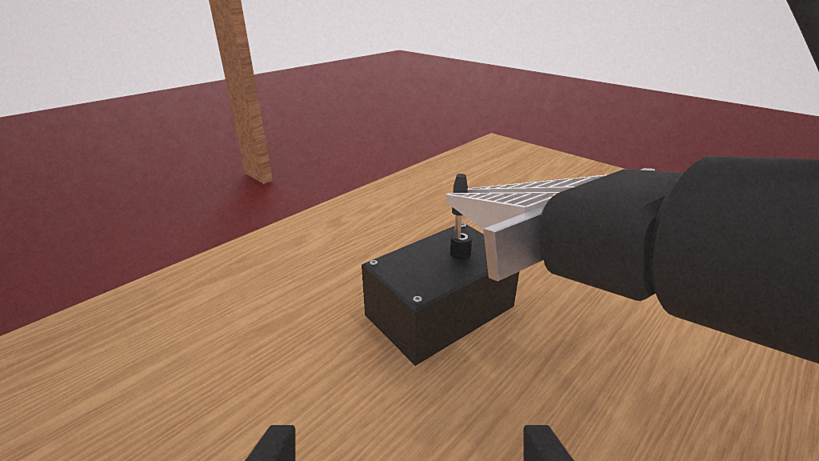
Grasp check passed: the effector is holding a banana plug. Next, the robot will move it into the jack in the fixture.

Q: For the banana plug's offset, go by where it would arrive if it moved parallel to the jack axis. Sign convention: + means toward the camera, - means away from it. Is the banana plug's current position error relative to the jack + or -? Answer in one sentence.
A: The error is +.

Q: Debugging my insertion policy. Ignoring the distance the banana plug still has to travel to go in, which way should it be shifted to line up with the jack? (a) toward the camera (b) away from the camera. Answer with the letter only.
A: b

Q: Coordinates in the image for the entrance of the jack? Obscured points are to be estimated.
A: (461, 236)

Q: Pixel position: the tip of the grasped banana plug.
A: (457, 238)

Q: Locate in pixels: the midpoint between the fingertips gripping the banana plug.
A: (455, 195)

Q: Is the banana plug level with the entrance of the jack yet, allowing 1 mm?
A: yes

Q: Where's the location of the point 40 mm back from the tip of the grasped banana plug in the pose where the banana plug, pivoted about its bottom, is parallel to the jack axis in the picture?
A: (461, 178)

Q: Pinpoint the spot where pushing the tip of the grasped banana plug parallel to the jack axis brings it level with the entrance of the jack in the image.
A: (457, 238)
